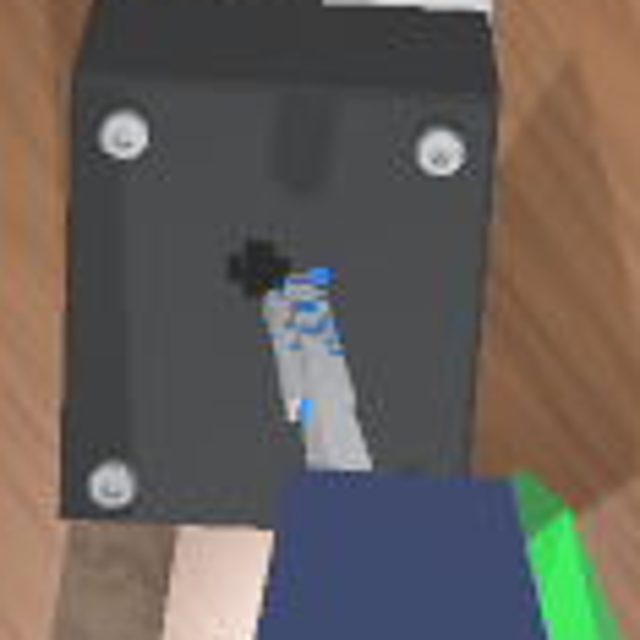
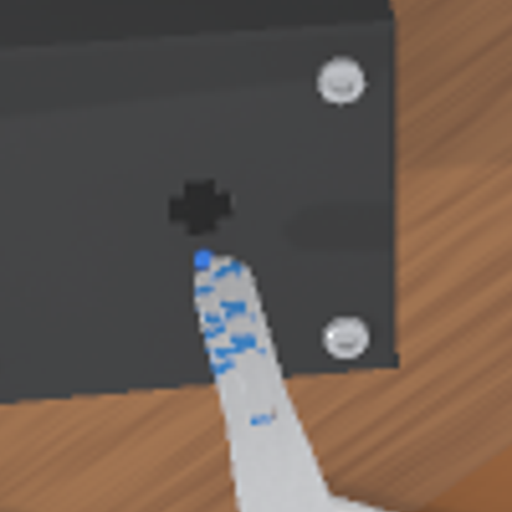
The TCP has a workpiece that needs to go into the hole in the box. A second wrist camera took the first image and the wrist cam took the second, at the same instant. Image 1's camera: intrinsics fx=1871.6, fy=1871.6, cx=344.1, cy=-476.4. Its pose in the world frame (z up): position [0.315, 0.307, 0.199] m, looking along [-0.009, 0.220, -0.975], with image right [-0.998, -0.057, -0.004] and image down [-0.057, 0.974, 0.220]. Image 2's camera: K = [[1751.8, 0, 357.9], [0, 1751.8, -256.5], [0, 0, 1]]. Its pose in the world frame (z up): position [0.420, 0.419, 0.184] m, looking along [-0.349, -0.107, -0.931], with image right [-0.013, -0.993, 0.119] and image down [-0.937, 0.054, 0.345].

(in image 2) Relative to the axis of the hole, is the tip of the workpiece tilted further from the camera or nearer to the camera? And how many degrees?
nearer, 8.6°
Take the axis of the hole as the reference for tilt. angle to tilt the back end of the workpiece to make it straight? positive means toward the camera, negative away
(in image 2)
+8.6°
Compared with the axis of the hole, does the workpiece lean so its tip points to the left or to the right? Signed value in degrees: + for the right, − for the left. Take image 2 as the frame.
-8.4
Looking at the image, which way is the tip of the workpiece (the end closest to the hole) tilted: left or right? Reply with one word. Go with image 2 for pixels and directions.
left
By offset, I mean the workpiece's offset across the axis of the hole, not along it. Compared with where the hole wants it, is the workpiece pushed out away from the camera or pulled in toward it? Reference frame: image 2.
Pushed out
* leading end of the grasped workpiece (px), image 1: (293, 297)
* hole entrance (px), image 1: (258, 270)
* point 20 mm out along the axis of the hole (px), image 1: (247, 409)
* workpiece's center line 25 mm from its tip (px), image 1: (331, 447)
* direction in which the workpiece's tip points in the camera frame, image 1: [-0.15, -0.08, 0.99]
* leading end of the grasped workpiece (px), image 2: (219, 274)
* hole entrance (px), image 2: (200, 207)
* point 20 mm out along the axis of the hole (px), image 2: (208, 342)
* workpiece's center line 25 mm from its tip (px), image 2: (278, 488)
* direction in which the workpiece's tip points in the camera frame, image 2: [-0.27, -0.47, 0.84]
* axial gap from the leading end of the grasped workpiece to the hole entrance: 6.0 mm
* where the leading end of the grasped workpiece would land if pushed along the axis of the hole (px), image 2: (217, 236)
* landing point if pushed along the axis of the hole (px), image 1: (295, 258)
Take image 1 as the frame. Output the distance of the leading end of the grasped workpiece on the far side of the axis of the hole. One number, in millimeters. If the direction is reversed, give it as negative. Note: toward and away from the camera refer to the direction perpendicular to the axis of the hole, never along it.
-1.5
